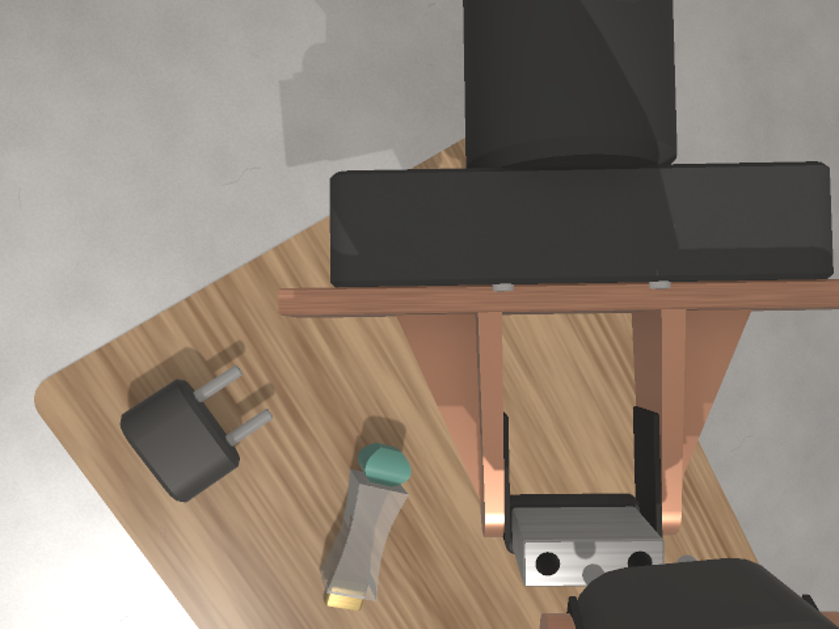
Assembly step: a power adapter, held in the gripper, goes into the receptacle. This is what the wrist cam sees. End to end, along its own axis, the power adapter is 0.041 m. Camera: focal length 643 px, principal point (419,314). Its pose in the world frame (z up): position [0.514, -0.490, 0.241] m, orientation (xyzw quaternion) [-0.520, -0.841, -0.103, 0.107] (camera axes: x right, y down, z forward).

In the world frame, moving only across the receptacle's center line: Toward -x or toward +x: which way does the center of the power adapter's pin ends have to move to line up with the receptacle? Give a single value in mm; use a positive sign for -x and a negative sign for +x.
-4.1
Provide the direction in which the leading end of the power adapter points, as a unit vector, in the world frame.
[-0.11, 0.24, -0.96]
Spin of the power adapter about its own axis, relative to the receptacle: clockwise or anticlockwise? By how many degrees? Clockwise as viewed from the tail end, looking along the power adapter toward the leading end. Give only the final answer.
Anticlockwise, 4°
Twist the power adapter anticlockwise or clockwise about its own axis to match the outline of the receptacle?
Clockwise
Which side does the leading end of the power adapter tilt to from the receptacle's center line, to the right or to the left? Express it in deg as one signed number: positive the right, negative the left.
-2
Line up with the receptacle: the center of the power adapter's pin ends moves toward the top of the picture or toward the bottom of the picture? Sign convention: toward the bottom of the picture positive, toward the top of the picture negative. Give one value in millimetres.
0.6
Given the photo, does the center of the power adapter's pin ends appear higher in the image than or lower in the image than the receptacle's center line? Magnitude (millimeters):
Higher, 0.6 mm
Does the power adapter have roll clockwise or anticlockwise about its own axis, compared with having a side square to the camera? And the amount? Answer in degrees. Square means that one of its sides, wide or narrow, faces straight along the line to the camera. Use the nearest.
Clockwise, 34°
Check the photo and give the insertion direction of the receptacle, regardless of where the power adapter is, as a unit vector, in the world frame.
[-0.14, 0.27, -0.95]
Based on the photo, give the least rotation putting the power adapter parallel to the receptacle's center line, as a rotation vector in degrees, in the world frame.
[2, 2, 0]
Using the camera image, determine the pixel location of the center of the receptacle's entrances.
(593,563)
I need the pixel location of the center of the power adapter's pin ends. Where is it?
(639,568)
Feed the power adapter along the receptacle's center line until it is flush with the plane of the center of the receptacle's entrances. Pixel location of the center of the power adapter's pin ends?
(633,561)
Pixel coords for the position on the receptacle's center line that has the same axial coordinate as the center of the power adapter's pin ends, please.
(598,571)
